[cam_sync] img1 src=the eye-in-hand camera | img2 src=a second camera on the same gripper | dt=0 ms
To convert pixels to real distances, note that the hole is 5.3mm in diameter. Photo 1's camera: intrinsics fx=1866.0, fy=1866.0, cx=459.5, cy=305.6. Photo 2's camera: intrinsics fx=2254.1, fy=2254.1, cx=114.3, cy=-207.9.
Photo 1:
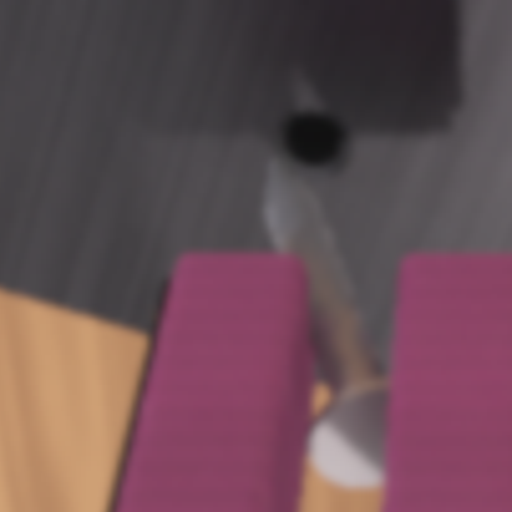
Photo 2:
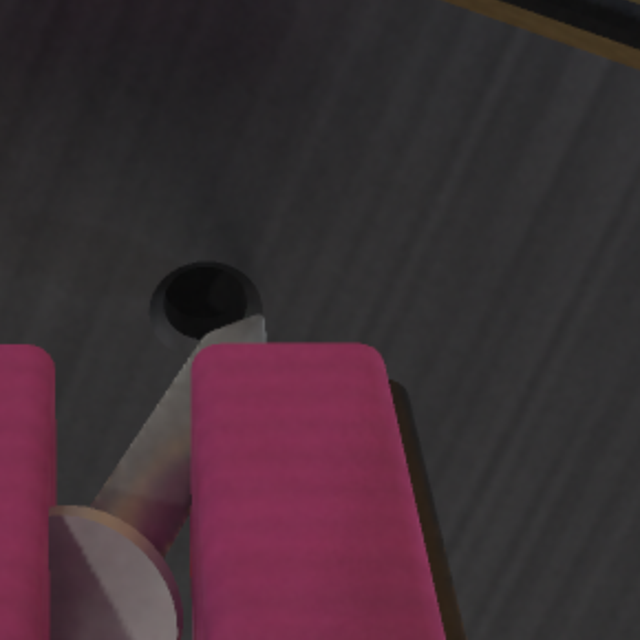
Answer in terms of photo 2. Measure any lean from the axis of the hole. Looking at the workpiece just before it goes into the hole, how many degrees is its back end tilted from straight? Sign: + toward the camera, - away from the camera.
+9.7°

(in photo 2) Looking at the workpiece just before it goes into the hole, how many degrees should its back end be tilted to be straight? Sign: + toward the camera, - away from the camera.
-9.7°

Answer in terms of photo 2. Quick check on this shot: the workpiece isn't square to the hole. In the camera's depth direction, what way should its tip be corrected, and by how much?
Toward the camera, 9.7°

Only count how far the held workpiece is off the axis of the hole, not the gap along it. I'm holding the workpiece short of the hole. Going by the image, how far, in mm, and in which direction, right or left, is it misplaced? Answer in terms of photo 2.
3.3 mm, right

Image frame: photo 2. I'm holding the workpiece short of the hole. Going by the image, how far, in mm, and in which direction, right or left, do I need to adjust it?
3.3 mm, left

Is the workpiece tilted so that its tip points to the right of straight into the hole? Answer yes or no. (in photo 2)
yes
